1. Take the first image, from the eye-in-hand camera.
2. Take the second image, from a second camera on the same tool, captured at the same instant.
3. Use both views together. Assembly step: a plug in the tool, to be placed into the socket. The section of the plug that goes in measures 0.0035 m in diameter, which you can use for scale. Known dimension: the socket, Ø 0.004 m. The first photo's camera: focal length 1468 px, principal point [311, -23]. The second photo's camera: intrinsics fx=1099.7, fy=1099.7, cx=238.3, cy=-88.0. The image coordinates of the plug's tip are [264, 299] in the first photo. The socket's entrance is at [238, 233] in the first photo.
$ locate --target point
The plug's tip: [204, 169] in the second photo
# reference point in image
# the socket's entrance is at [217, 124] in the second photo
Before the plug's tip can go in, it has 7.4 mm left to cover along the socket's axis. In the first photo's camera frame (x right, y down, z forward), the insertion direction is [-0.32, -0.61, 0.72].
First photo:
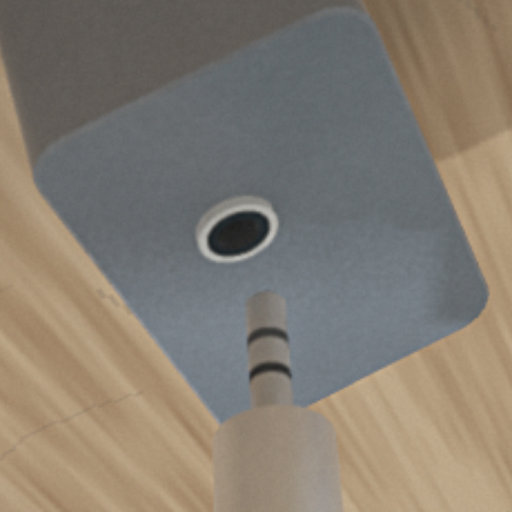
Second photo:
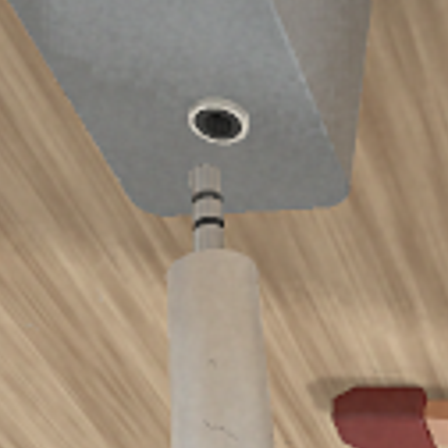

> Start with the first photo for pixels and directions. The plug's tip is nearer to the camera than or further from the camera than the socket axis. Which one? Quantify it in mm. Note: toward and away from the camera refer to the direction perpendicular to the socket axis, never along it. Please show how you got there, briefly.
The first photo: tip at [264, 299], socket at [238, 233]
The second photo: tip at [204, 169], socket at [217, 124]
Let g be the gap along the axis, d the offset away from the first photo's camera, and s the offset to the right in the first photo
s ≈ 0.1 mm
In the first photo it looks 6.1 mm out along the axis: 0.78 g + 0.62 d = 6.1
In the second photo it looks 5.5 mm out along the axis: 0.79 g - 0.57 d + 0.22 s = 5.5
Solving: g = 7.4 mm, d = 0.6 mm
Final answer: 0.6 mm further

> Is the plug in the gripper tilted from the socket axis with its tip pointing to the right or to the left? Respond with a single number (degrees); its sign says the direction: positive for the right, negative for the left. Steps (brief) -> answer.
Tip at [264, 299]
10 mm back along its center line: [271, 397]
If it were straight, that would be at [301, 392]
The difference has a component of 29.6 px to the left
At about 12.19 px/mm, that's 29.6 / 12.19 = 2.4 mm
Its tail end leans asin(2.4 / 10) = 14° that way, so its tip points to the right
Final answer: 14
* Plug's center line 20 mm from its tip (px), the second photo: [215, 326]
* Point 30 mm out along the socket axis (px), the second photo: [164, 350]
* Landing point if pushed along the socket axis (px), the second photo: [216, 121]
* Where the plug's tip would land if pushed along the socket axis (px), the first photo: [240, 237]

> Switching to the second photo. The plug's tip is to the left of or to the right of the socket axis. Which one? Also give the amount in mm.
0.3 mm left

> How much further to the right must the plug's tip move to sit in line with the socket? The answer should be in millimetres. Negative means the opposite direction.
0.3
